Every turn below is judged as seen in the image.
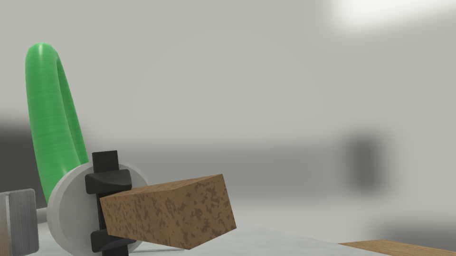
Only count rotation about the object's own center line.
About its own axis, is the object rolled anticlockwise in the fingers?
yes
